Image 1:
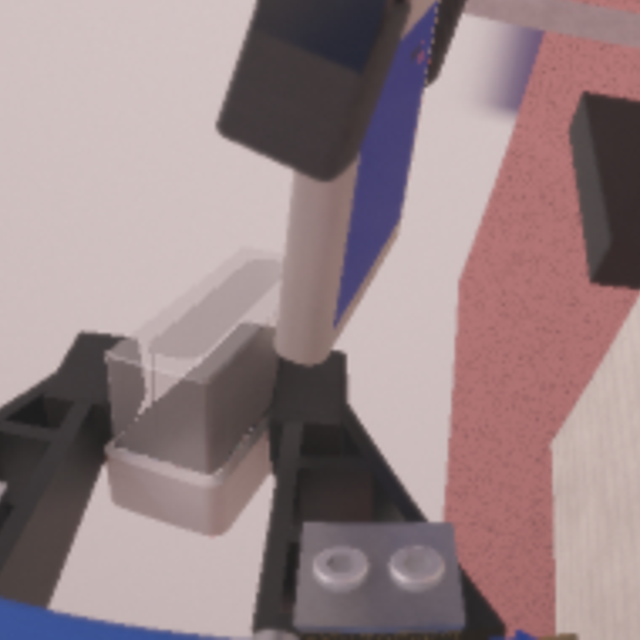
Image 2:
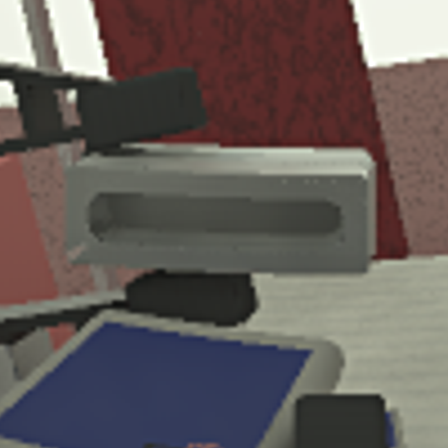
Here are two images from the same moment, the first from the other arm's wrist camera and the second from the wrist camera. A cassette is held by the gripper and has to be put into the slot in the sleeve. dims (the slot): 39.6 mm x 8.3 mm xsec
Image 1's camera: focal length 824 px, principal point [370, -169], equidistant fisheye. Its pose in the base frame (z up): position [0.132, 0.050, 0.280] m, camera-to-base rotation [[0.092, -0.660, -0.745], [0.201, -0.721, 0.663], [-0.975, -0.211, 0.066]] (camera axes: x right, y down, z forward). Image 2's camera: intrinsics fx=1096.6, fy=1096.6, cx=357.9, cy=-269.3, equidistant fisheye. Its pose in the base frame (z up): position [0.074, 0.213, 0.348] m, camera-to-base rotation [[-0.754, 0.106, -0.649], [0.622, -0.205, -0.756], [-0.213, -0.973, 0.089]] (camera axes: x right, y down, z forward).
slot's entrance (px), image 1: [227, 302]
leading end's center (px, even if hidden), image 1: [342, 287]
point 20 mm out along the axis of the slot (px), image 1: [227, 187]
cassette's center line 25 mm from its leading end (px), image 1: [364, 149]
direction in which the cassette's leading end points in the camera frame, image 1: [-0.13, 0.98, 0.13]
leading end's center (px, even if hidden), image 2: [217, 345]
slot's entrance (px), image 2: [214, 223]
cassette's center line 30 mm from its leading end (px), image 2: [145, 435]
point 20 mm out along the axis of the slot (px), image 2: [198, 245]
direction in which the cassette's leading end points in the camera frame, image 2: [0.18, 0.12, 0.98]
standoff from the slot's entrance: 6 mm
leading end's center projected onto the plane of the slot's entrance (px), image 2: [220, 335]
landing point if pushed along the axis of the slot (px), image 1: [341, 321]
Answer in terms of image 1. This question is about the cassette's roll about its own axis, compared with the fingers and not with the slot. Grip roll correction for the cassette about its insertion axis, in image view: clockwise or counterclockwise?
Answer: counterclockwise
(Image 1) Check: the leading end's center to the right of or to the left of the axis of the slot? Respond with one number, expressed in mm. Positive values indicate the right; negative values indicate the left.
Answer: 17
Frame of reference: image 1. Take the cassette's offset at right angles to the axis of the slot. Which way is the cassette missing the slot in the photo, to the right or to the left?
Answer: It's missing it to the right.
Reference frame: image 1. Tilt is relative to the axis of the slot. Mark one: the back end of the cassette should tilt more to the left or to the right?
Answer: left
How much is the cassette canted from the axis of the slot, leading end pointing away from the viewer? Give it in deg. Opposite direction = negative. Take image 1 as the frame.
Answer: 14
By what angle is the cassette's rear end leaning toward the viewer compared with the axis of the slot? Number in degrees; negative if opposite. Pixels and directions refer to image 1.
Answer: 14
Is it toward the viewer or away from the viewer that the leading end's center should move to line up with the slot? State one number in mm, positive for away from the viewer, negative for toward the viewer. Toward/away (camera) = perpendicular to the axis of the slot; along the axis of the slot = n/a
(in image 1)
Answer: 6
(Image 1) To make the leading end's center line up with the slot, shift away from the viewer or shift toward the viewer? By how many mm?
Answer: away, 6 mm
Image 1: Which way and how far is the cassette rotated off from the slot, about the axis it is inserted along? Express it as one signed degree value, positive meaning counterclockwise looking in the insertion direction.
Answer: -2°
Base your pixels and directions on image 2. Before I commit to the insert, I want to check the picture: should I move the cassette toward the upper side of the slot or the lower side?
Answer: Move it toward the upper side in the picture.
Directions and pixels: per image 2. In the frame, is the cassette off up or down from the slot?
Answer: down
